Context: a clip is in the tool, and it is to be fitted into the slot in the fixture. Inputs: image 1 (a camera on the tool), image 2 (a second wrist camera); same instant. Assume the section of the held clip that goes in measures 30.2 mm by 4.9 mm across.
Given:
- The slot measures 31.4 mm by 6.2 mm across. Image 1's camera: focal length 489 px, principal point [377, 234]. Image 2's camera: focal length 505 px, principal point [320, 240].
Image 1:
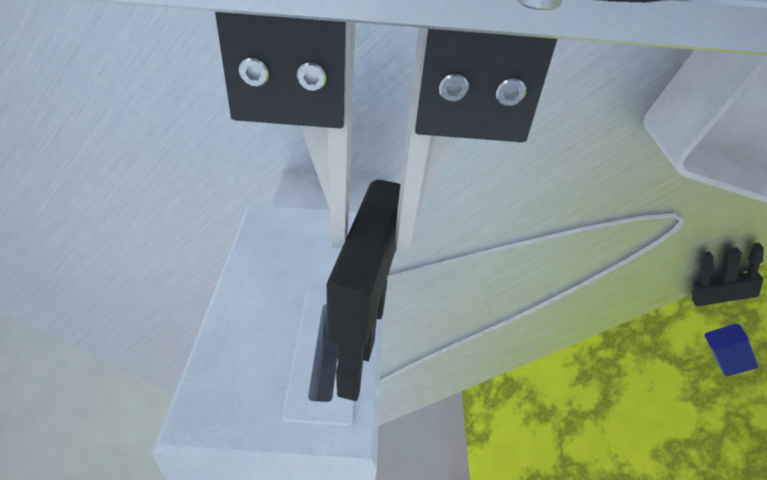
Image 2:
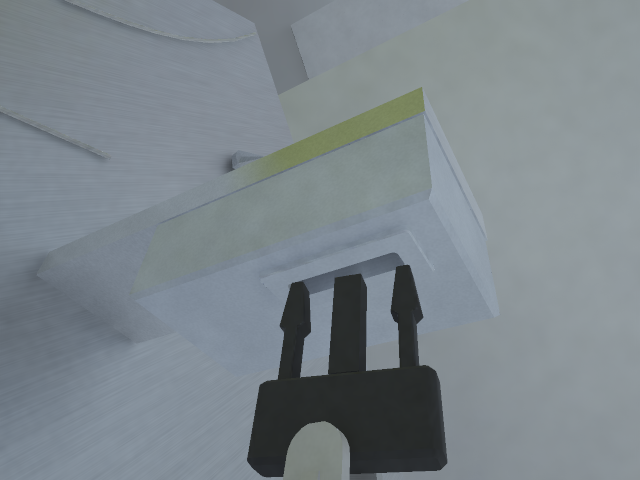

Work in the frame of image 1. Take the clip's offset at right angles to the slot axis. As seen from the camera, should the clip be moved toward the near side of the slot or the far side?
far

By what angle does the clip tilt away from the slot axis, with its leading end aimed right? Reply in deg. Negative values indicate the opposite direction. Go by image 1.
0

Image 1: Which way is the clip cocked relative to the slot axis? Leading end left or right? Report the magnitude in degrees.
0°

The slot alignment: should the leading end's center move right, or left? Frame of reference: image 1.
Left

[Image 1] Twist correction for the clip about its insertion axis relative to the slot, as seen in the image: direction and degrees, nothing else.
counterclockwise 11°

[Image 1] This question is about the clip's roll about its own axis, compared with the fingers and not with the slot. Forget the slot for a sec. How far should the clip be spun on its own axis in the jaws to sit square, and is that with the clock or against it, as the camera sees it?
11 degrees against the clock

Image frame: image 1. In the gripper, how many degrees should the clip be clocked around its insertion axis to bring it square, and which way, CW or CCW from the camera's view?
11° CCW

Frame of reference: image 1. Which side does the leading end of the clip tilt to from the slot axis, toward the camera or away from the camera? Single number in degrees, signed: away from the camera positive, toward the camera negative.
0
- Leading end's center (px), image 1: [362, 350]
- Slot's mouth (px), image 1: [327, 348]
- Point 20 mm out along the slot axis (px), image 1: [326, 300]
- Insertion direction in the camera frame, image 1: [-0.06, 0.75, 0.66]
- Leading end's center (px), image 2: [351, 280]
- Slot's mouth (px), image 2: [344, 276]
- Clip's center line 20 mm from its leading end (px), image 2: [347, 361]
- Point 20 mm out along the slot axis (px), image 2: [340, 344]
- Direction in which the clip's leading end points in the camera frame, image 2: [0.07, -0.73, 0.68]
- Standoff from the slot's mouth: 11 mm
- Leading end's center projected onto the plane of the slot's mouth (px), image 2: [352, 244]
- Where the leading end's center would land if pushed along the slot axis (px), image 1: [360, 375]
